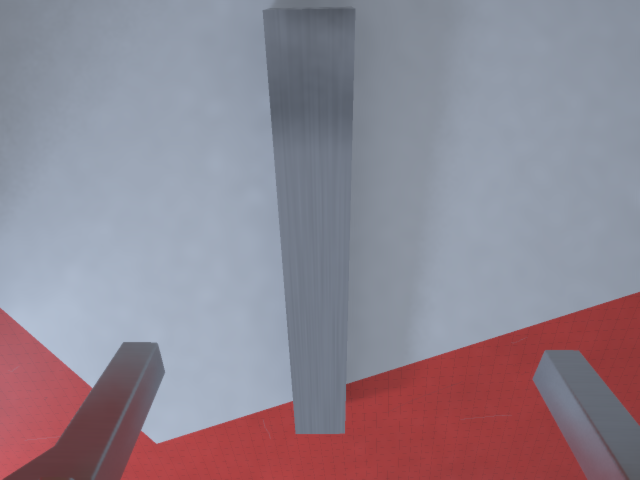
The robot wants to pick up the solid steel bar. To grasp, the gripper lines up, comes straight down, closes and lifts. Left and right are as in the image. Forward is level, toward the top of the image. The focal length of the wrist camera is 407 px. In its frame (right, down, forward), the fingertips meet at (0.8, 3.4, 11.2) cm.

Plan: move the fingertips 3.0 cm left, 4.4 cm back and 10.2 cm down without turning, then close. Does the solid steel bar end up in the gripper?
Yes.

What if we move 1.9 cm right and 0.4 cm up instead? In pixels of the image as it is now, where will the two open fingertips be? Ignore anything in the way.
(228, 370) and (616, 378)

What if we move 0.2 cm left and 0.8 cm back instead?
(161, 377) and (524, 383)

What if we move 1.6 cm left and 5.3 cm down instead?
(166, 254) and (435, 259)

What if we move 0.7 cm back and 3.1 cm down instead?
(195, 304) and (493, 310)

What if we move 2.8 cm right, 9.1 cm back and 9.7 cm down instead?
(294, 341) and (469, 344)
